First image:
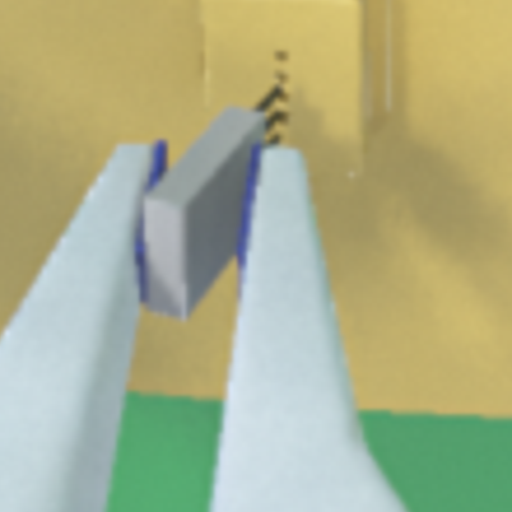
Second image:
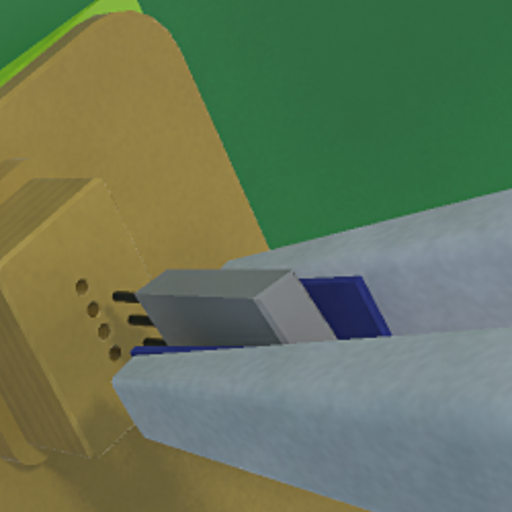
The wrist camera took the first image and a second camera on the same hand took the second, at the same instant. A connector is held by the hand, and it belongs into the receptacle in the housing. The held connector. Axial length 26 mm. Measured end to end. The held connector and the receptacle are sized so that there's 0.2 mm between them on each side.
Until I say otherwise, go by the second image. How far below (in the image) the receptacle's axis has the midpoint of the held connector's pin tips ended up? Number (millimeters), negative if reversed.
0.5
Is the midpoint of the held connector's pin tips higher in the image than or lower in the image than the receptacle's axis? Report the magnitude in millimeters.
0.5 mm lower
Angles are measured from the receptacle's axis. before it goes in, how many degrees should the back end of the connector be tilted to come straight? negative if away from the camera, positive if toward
-19.2°
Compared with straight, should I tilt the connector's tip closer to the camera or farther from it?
Closer to the camera.
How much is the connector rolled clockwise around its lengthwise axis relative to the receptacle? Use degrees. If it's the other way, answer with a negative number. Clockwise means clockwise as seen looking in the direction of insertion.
0.0
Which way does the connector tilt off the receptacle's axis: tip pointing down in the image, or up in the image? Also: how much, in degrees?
0.6° down
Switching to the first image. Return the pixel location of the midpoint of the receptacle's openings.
(282, 88)
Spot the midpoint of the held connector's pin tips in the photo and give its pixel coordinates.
(277, 125)
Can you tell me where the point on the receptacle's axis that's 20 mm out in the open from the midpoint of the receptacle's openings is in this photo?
(254, 236)
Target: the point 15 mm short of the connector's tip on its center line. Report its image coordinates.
(214, 200)
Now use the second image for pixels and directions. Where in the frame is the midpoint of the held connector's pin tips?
(140, 331)
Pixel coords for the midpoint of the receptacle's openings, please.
(99, 320)
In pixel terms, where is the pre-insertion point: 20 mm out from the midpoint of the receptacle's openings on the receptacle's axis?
(288, 341)
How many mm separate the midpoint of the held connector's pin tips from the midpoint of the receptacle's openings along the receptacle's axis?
4.4 mm
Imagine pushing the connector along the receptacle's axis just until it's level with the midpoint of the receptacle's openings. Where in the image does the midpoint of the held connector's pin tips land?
(103, 326)
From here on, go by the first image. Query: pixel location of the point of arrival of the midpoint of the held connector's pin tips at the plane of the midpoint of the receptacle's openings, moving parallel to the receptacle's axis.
(283, 94)
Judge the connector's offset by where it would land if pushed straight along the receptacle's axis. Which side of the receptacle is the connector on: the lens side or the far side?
the far side
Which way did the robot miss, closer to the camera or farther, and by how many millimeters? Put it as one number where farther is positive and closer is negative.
+0.7 mm
